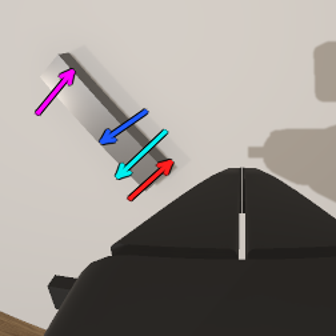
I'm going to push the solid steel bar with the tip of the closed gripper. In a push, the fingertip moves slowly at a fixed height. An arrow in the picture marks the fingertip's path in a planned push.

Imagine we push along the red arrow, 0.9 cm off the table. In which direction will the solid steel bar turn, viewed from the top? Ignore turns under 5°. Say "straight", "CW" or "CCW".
CCW
